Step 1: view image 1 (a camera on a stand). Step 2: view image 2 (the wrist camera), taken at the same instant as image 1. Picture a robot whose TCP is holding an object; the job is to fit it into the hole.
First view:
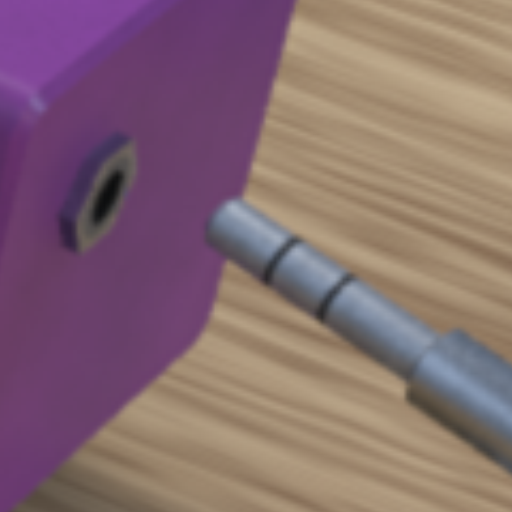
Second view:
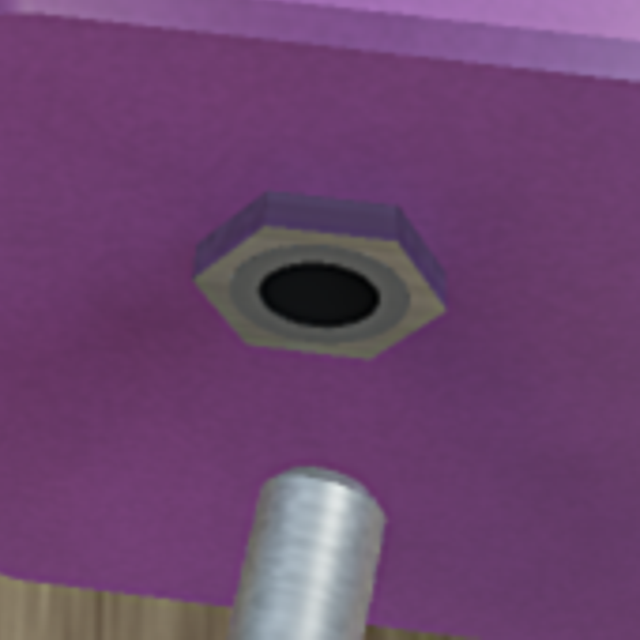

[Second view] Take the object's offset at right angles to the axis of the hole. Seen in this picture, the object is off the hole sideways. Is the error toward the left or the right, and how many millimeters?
Toward the right, 1 mm

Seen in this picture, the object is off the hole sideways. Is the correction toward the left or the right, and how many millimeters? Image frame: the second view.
Toward the left, 1 mm

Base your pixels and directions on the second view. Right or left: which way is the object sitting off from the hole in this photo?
right

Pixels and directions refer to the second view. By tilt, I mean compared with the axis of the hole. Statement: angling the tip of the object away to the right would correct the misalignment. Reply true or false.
false

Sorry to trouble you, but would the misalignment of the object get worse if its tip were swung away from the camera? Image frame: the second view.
No

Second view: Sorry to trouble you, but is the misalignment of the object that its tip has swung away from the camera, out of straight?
No

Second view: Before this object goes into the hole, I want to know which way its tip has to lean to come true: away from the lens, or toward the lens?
Away from the lens

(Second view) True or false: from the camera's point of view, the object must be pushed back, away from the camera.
True

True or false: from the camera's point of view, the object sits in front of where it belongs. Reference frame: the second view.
True
